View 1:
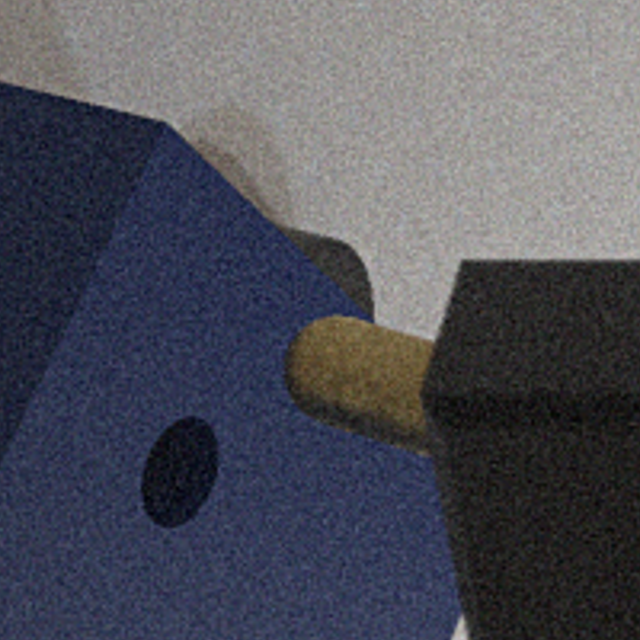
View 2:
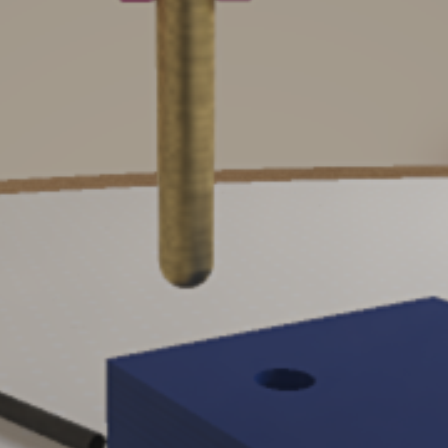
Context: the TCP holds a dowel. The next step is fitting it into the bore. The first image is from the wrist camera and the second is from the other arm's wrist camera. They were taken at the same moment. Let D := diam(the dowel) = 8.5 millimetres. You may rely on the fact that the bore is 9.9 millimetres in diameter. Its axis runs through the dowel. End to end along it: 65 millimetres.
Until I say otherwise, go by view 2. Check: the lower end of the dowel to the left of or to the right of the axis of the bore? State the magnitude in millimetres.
15.9 mm left

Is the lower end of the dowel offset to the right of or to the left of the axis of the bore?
Left

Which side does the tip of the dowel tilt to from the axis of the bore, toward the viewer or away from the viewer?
Away

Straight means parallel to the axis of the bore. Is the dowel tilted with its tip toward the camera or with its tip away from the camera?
It's tilted 3° with its tip away from the camera.

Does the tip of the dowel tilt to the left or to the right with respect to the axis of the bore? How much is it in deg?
1 deg right

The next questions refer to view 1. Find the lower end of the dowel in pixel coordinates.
(296, 358)

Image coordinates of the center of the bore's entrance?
(181, 472)

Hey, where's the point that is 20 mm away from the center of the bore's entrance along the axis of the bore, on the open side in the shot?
(380, 533)

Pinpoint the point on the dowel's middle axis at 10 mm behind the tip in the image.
(402, 390)

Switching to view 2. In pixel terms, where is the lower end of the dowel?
(186, 287)

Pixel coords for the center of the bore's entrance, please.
(284, 379)

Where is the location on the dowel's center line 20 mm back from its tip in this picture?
(185, 160)

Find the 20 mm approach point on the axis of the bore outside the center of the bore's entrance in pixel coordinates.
(291, 257)

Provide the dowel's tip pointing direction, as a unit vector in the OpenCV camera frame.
[-0.01, 0.91, 0.41]

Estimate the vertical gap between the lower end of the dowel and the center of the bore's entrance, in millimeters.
14.8

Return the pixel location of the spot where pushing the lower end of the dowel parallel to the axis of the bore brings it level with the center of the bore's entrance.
(185, 376)

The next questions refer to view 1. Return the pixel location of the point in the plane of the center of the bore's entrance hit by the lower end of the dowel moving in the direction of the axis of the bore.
(141, 314)
